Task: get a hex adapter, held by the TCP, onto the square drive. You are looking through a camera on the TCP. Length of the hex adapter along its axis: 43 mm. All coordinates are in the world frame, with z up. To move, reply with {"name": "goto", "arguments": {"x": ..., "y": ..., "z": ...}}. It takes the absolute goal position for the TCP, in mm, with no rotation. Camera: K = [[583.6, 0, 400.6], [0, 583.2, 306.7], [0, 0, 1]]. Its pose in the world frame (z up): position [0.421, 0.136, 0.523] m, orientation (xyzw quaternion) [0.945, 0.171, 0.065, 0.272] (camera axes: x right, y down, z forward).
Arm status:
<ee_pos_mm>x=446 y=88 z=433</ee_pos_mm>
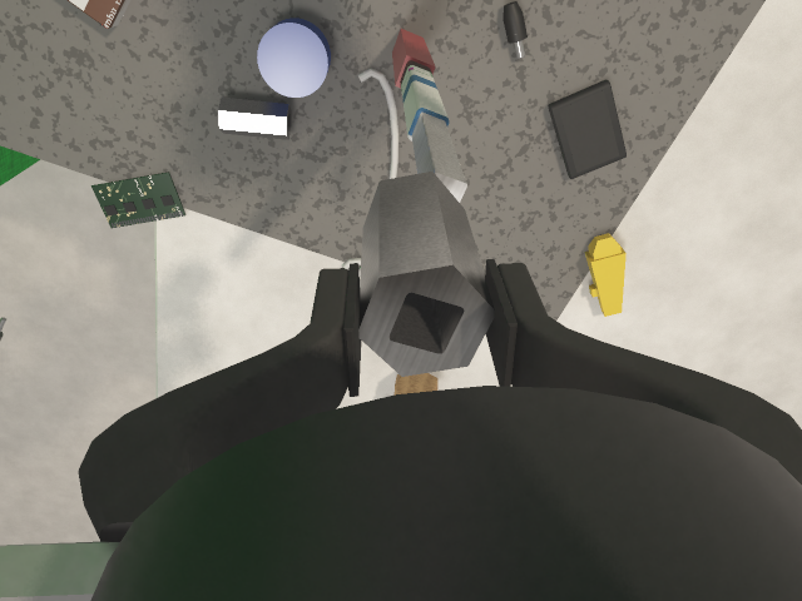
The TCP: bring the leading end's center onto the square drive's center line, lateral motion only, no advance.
{"name": "goto", "arguments": {"x": 456, "y": 88, "z": 433}}

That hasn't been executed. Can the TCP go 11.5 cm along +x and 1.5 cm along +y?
{"name": "goto", "arguments": {"x": 561, "y": 103, "z": 433}}
